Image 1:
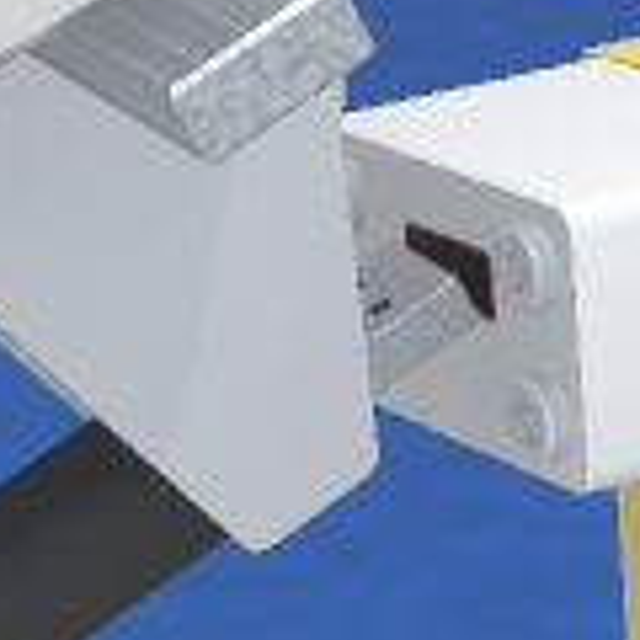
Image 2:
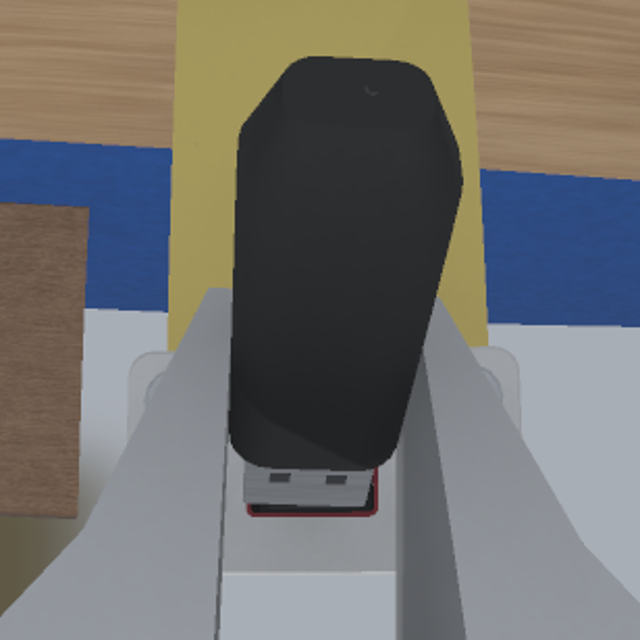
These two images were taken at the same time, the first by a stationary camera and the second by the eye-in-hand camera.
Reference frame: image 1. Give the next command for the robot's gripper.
Tilt the held flash drive's tail end 21° toward the top of the picture and 14° nearer to the camera, pivoting on its leading end. Shift the held flash drive 0.7 mm further from the camera. Then slide it straight in.
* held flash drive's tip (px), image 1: [437, 279]
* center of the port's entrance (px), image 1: [449, 270]
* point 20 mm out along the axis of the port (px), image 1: [223, 325]
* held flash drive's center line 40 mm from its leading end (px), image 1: [16, 580]
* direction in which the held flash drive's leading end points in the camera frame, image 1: [0.79, -0.55, 0.26]
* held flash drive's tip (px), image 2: [303, 486]
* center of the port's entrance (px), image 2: [312, 488]
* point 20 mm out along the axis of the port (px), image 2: [304, 475]
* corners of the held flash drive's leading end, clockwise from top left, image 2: [243, 464], [363, 468], [364, 508], [242, 504]
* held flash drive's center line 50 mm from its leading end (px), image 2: [356, 112]
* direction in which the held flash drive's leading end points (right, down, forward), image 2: [-0.04, 0.68, 0.74]
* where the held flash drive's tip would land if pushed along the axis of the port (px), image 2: [304, 487]
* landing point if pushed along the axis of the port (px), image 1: [454, 275]

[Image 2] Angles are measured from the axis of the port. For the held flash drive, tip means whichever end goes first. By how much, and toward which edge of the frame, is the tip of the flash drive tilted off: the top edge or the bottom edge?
25° toward the bottom edge

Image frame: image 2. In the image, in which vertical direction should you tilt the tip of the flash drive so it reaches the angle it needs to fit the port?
Up
